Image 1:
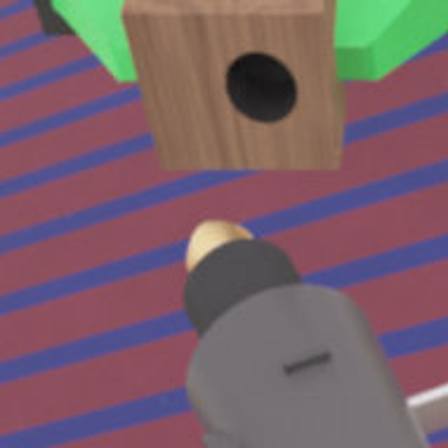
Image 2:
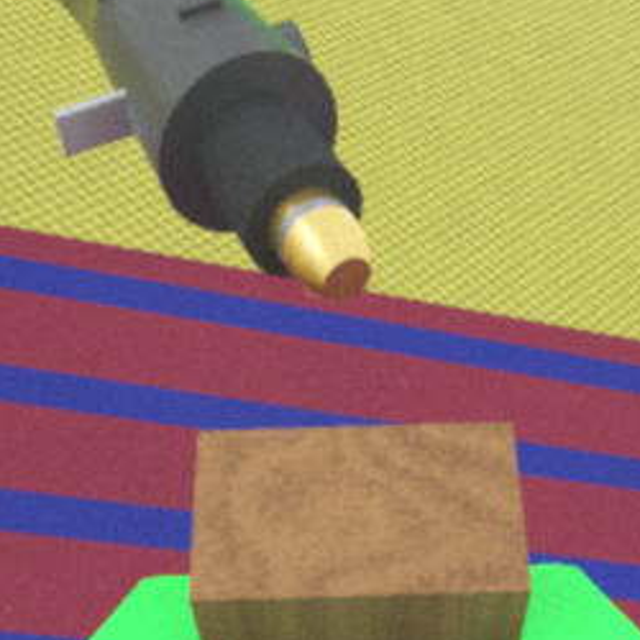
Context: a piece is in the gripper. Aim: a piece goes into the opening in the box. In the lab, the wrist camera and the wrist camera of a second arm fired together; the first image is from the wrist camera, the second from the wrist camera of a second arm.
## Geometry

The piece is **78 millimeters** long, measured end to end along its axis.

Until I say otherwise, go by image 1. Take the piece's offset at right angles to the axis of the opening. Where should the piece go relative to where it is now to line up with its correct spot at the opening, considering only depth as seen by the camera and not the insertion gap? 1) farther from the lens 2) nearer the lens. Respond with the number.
2
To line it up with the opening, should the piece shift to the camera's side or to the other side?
the camera's side
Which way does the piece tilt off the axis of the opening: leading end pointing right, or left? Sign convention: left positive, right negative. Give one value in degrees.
24
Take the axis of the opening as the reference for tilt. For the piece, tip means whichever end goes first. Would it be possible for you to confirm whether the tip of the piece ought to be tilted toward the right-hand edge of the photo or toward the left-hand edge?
It ought to be tilted toward the right-hand edge.
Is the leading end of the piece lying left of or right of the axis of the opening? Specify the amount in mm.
2.3 mm left
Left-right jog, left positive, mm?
-2.3 mm
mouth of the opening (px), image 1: (261, 88)
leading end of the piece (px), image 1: (213, 240)
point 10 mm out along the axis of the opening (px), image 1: (253, 134)
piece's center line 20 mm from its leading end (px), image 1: (272, 348)
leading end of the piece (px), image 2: (347, 280)
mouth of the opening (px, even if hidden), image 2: (317, 497)
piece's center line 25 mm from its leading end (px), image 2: (245, 141)
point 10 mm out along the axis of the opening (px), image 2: (316, 409)
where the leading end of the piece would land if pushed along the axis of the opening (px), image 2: (353, 508)
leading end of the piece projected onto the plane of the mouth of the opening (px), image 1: (240, 101)
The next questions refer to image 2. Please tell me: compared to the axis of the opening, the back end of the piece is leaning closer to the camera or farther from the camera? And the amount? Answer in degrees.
1° farther
